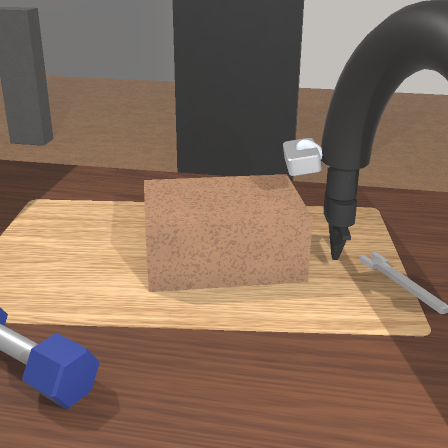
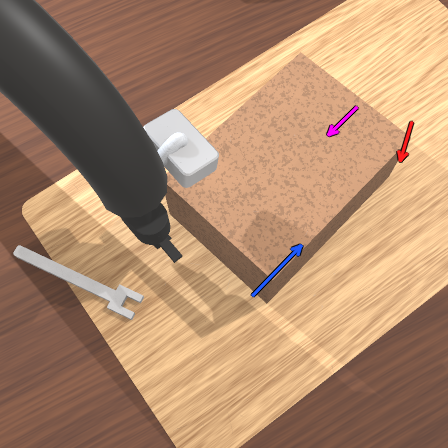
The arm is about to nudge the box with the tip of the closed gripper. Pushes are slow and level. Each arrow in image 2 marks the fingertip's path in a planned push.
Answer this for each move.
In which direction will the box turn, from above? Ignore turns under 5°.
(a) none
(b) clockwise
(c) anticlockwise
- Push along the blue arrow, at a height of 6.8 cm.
c
